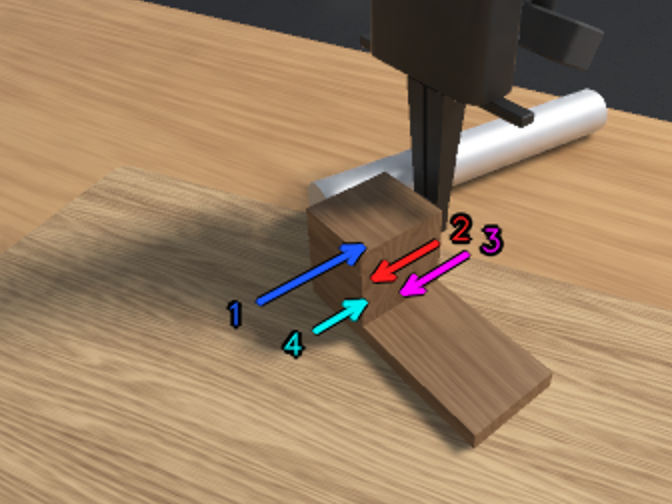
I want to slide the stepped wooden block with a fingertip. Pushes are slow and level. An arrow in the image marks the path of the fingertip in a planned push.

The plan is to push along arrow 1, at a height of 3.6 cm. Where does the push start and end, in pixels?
From [259, 301] to [361, 247]

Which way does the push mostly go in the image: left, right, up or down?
right

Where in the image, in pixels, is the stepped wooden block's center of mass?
[391, 274]

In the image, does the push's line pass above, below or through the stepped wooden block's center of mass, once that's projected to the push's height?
Above it

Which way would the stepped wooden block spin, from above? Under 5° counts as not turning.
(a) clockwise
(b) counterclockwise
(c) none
a
